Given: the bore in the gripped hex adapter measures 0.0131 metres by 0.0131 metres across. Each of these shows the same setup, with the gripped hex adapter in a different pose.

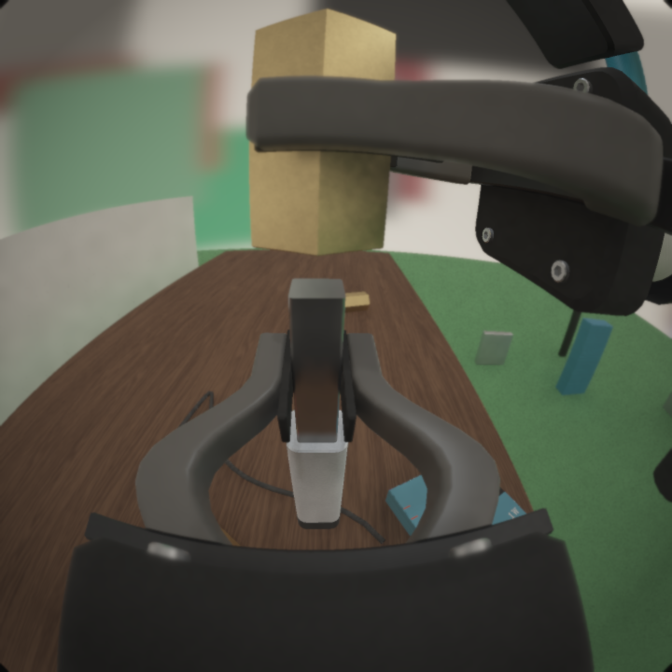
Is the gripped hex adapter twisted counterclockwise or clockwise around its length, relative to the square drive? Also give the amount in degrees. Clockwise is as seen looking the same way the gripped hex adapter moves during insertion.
0°
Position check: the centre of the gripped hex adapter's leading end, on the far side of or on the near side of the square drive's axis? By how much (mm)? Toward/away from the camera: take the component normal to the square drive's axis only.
0 mm
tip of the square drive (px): [317, 287]

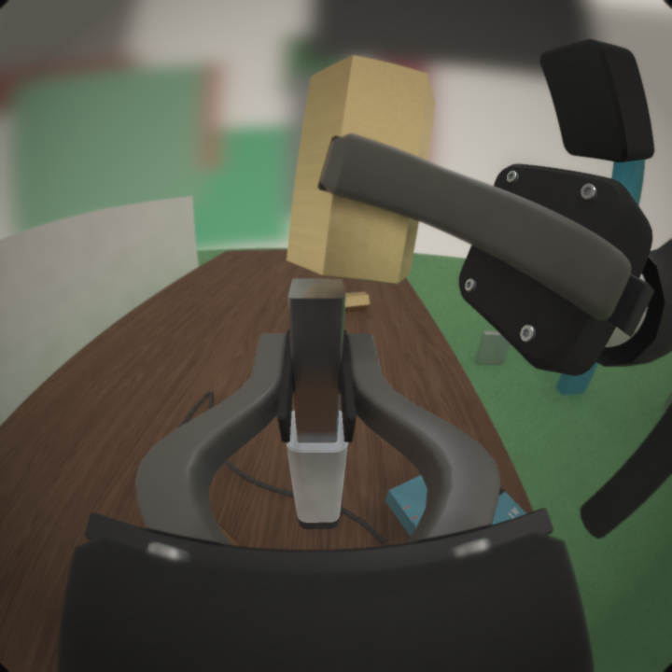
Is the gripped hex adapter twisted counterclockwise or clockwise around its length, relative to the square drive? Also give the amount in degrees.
33° counterclockwise
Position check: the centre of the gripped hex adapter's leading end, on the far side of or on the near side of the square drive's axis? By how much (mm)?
3 mm to the far side
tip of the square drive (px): [317, 287]

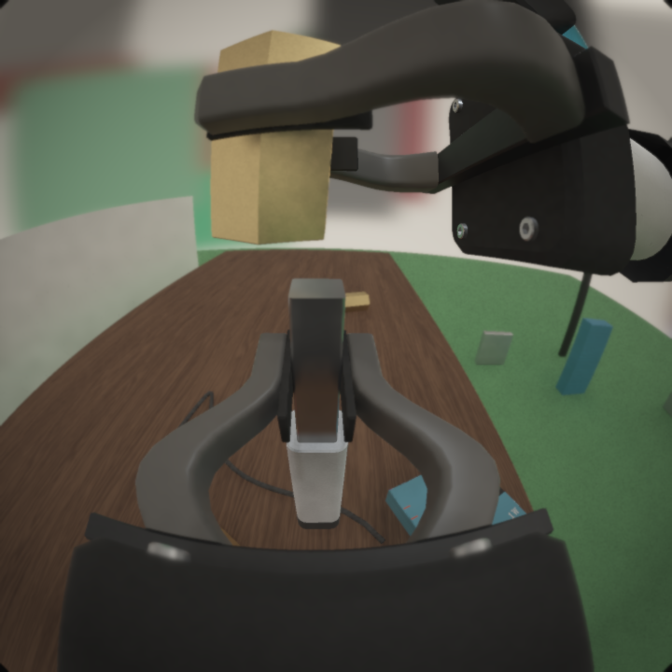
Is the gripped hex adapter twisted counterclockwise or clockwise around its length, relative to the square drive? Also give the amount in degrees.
2° clockwise
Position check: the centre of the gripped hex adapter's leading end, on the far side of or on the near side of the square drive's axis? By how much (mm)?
9 mm to the far side
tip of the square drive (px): [317, 287]

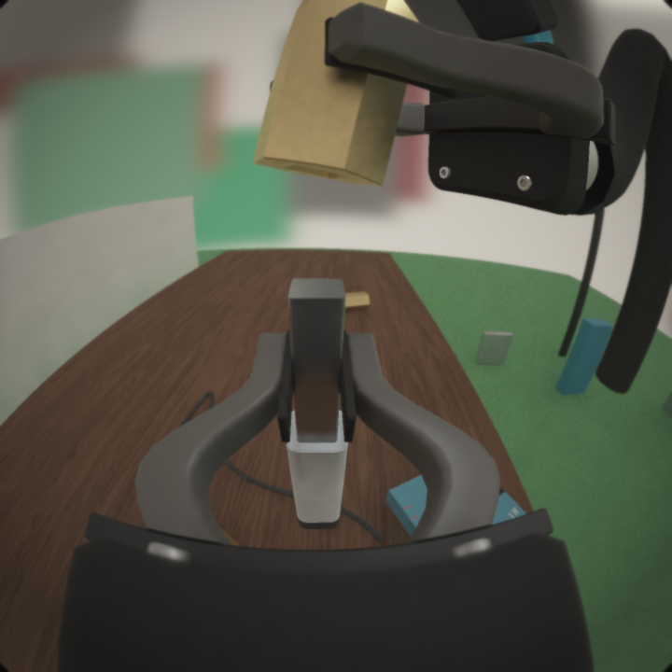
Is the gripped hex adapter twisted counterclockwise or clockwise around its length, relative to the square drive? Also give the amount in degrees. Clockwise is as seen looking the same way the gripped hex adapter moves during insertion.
20° counterclockwise
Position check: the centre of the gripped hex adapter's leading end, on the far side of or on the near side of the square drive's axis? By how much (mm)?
4 mm to the far side
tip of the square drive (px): [317, 287]

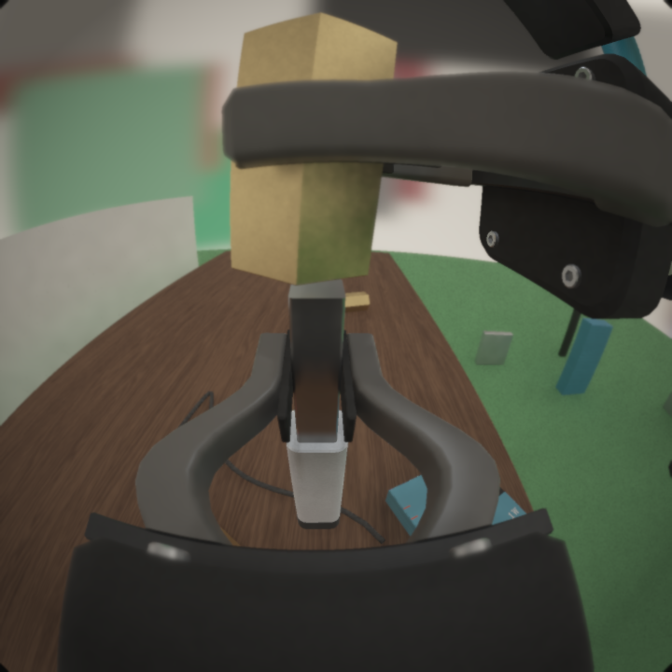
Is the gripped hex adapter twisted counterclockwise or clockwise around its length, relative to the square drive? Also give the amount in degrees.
0°
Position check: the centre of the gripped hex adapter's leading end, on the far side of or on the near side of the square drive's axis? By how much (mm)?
4 mm to the near side
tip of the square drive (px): [317, 287]

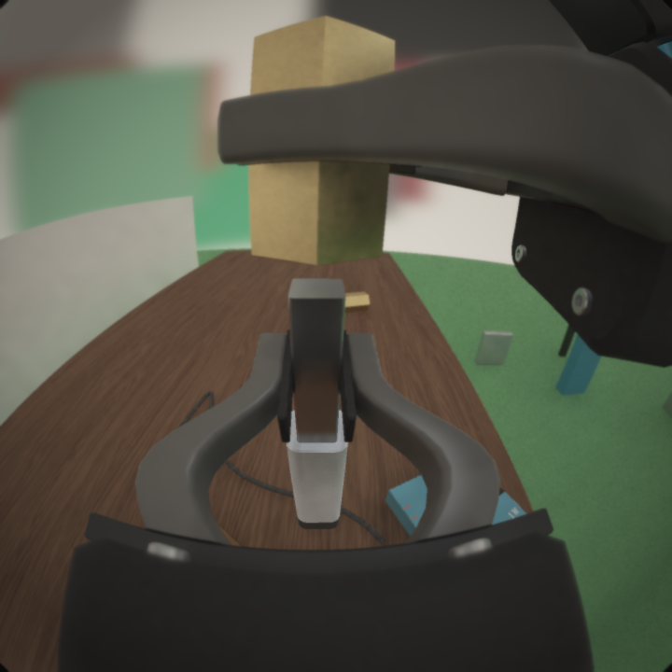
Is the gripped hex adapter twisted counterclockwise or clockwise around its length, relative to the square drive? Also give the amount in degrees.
0°
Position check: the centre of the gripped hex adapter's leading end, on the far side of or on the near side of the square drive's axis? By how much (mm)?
0 mm
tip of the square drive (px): [317, 287]

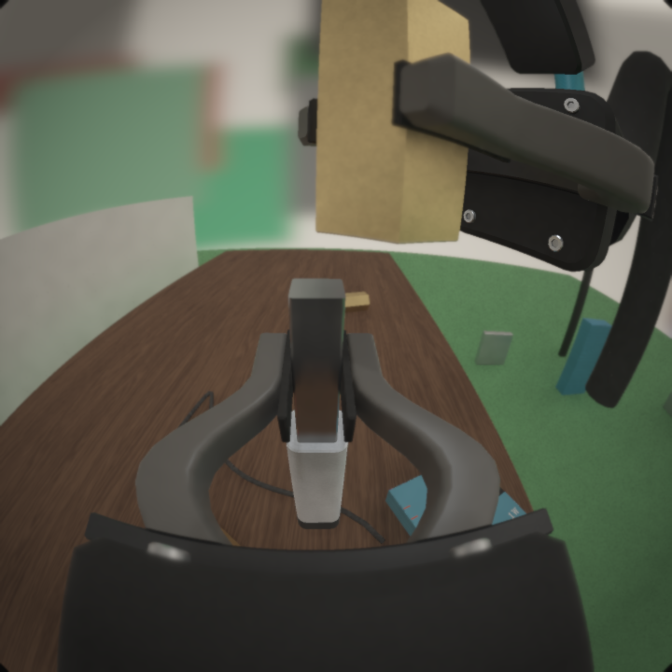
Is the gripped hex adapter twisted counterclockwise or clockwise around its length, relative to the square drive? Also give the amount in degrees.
3° clockwise
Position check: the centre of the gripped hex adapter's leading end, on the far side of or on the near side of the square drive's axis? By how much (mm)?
5 mm to the near side
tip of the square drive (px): [317, 287]

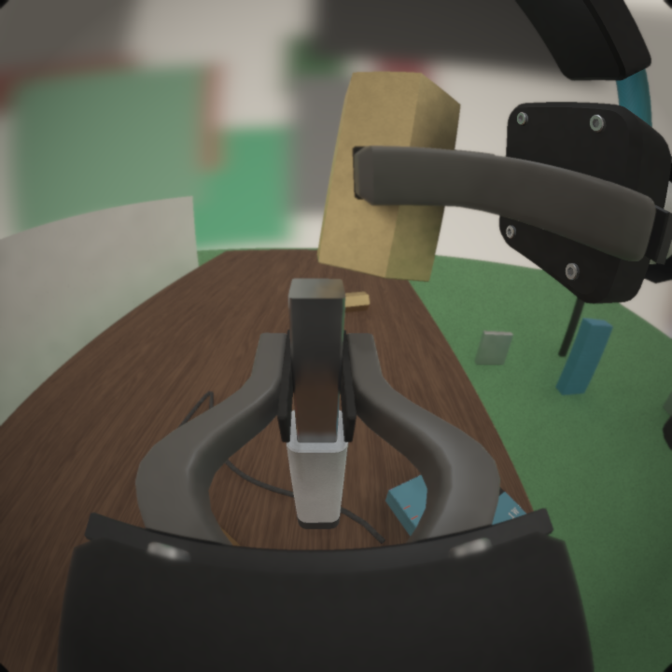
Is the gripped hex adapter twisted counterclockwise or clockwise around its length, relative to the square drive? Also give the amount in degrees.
1° counterclockwise
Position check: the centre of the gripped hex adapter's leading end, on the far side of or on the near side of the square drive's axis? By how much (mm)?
6 mm to the far side
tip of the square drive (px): [317, 287]
